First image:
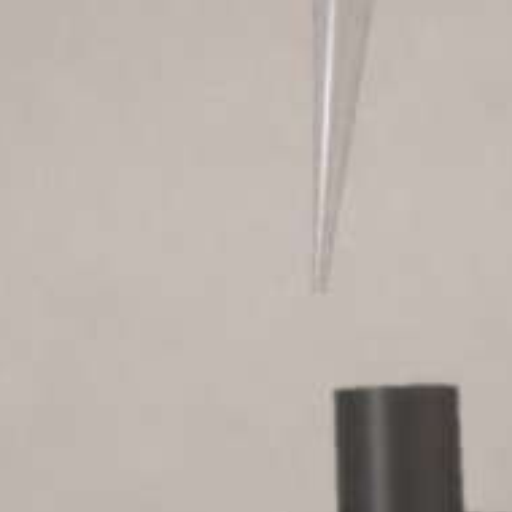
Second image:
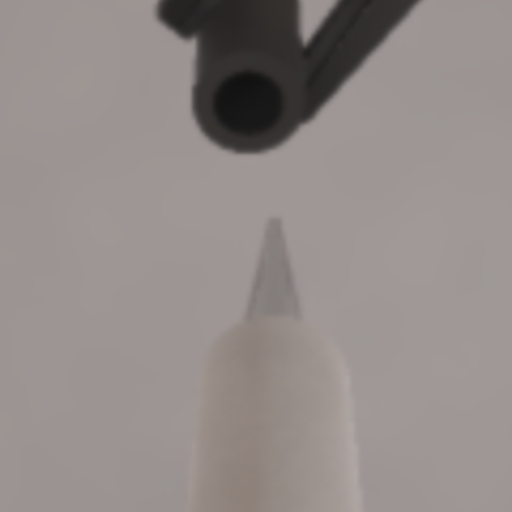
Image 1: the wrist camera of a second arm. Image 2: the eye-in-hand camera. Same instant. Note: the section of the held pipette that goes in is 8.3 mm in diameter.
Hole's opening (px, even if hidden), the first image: x=395, y=388
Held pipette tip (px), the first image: x=318, y=293
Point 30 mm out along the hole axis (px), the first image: x=386, y=131
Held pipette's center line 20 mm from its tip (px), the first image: x=332, y=128
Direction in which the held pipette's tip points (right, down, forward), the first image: [-0.08, 1.00, -0.02]
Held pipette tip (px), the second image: x=274, y=223
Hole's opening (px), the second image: x=248, y=103
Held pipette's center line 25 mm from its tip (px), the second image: x=274, y=308
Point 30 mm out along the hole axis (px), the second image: x=247, y=229
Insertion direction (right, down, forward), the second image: [0.02, -0.56, 0.83]
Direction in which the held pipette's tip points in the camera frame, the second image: [0.04, -0.41, 0.91]
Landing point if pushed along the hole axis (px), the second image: x=273, y=174
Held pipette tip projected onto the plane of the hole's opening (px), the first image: x=321, y=393

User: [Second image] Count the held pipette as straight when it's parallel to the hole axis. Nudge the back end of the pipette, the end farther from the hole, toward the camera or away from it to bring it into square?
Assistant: Away from it

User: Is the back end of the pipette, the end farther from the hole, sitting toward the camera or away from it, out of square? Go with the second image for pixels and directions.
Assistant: Toward the camera

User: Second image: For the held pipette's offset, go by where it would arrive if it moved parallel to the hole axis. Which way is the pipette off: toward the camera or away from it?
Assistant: Away from the camera, 10 mm.

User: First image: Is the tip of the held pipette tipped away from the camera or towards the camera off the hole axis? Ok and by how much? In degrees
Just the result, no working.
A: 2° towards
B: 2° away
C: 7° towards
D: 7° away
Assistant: D

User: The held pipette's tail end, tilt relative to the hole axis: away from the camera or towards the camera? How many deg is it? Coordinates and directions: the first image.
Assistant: 7° towards

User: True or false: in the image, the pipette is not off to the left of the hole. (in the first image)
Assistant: False

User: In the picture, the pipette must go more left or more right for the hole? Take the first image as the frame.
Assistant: More right
